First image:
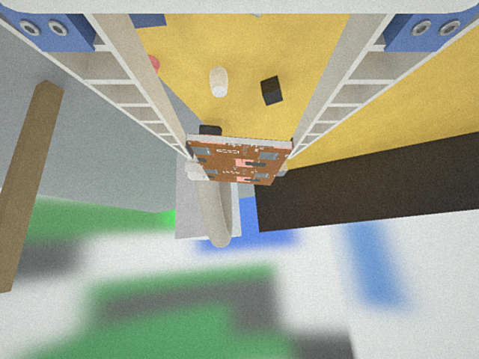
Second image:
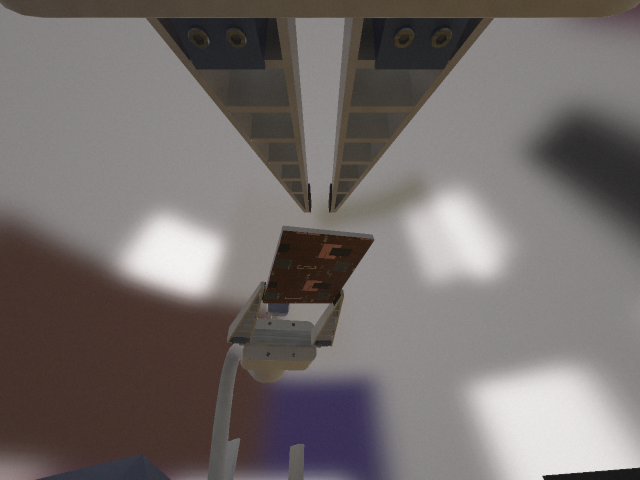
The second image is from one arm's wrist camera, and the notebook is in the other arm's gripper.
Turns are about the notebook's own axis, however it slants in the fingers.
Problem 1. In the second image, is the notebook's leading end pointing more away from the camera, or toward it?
toward

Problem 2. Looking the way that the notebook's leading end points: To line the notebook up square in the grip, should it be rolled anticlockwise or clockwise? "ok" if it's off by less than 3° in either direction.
anticlockwise
